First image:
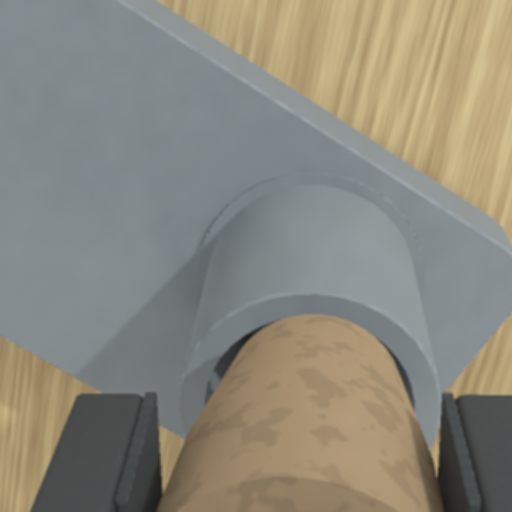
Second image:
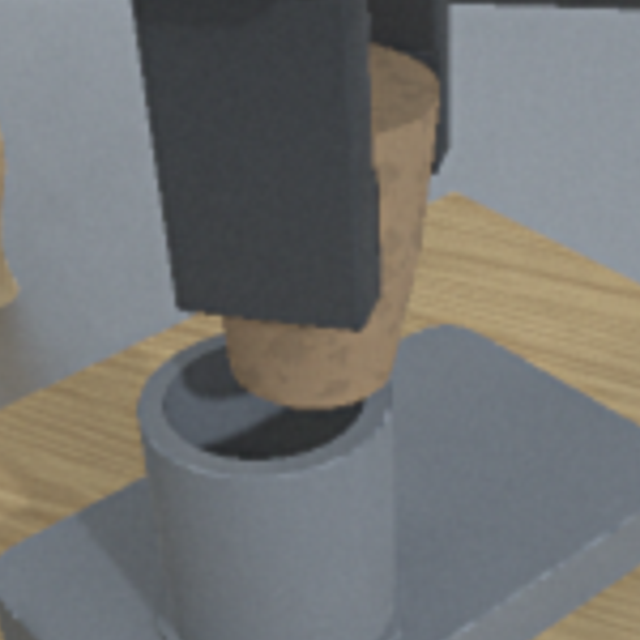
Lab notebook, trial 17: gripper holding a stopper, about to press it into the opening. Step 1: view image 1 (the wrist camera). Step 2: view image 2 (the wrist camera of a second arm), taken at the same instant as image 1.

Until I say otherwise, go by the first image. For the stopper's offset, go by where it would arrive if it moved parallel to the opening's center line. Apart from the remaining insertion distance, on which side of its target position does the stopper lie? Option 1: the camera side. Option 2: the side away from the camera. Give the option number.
1

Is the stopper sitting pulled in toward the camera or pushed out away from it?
Pulled in toward the camera, 7.7 mm.

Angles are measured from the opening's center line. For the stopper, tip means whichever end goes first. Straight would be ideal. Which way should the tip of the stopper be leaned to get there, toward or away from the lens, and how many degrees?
Toward the lens, 3°

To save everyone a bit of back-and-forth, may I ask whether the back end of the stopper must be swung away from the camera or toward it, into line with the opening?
Away

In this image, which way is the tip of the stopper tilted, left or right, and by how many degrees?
Right, 3 degrees

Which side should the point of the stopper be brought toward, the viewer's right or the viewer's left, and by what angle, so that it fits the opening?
The viewer's left, 3°

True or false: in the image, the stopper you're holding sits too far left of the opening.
False

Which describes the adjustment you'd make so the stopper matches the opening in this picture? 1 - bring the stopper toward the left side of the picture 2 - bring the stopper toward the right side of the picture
1
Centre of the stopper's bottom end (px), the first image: x=314, y=393
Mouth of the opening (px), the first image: x=309, y=410
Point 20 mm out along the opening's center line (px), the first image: x=307, y=507
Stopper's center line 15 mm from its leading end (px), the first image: x=308, y=462
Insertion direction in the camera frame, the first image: [0.02, -0.33, 0.94]
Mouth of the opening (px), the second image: x=264, y=396
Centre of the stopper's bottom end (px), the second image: x=312, y=361
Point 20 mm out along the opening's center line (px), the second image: x=254, y=274
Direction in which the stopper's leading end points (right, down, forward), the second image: [0.00, 0.76, 0.65]
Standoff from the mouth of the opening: 7.7 mm
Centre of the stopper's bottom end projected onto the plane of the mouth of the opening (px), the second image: x=314, y=406
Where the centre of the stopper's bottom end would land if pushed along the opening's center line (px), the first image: x=315, y=361

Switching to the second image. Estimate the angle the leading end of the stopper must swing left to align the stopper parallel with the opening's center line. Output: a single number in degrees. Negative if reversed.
-3

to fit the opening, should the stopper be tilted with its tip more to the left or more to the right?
right
